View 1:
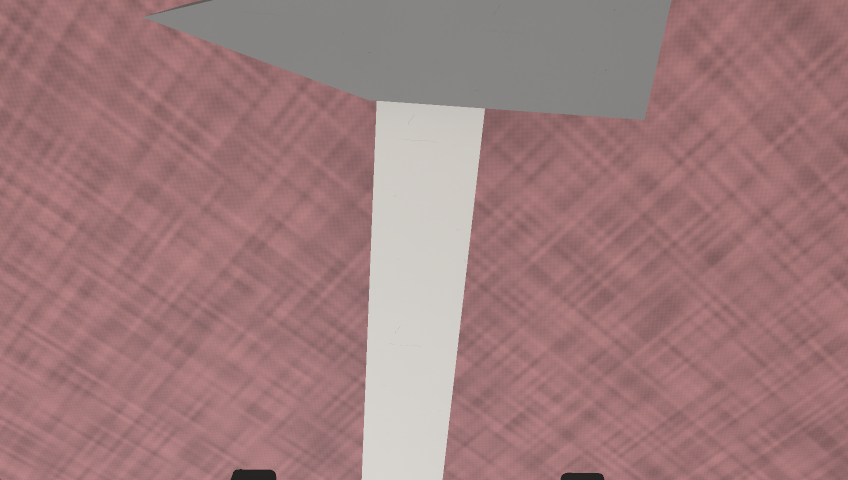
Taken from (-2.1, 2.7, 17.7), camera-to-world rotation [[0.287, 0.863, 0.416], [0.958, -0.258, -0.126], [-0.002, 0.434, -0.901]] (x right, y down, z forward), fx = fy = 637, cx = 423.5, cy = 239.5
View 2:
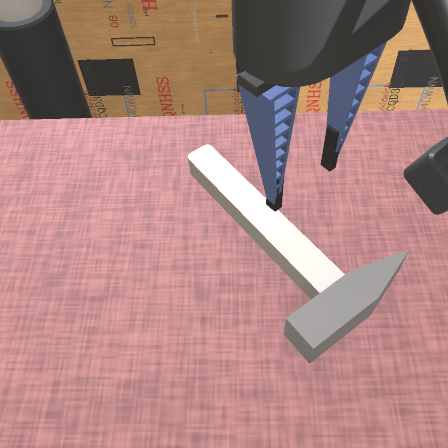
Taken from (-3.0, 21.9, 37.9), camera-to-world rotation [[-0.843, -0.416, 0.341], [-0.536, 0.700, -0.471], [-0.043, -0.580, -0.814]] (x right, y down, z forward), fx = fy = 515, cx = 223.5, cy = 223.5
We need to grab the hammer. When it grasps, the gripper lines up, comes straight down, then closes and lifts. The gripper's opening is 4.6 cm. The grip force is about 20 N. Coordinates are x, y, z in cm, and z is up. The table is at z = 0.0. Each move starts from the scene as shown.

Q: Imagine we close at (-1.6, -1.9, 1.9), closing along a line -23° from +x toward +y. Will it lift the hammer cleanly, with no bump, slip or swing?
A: No.

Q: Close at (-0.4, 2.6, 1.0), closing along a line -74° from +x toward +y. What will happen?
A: A finger hits the hammer on the way in.
